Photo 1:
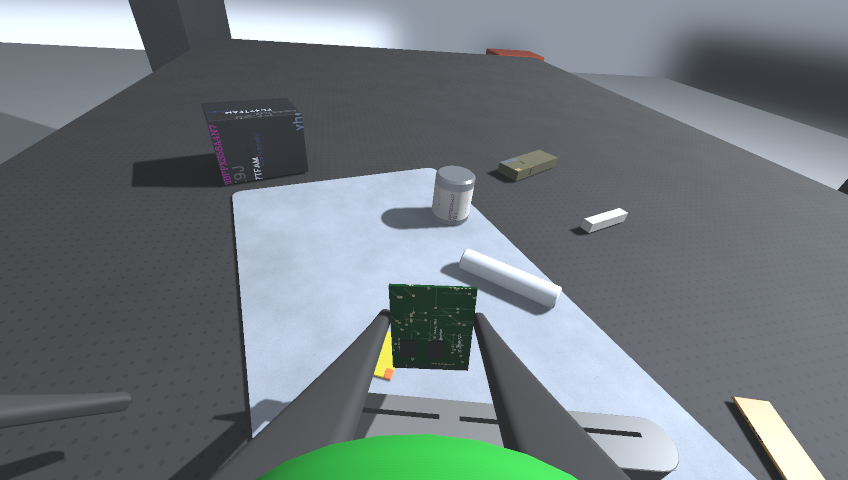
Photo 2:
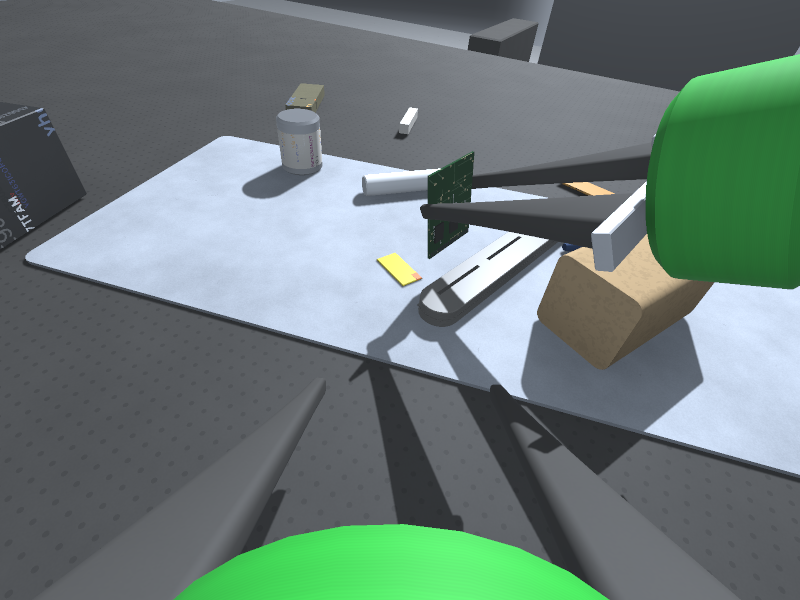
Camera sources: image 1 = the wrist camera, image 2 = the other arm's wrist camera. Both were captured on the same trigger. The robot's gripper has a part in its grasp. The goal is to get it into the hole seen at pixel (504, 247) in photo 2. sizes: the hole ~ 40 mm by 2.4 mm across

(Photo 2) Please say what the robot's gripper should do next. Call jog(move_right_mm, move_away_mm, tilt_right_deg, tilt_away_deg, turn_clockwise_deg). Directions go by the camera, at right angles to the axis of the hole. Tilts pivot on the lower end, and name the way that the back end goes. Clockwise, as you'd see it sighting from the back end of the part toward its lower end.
jog(35.8, 21.2, 6, 2, 0)
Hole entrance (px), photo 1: (500, 422)
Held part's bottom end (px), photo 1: (430, 368)
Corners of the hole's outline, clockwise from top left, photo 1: (459, 416), (540, 423), (541, 428), (459, 421)
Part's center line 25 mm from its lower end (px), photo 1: (431, 334)
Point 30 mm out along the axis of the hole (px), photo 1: (515, 388)
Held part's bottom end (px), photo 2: (448, 244)
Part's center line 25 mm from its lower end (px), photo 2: (450, 210)
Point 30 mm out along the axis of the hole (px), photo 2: (516, 208)
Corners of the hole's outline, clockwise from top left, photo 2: (486, 258), (518, 235), (521, 237), (489, 260)
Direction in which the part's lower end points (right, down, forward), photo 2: [0.05, 0.73, 0.68]
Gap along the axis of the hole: 0.72 cm
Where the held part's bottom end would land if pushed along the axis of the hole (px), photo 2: (447, 253)
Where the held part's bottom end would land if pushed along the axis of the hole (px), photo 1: (429, 376)
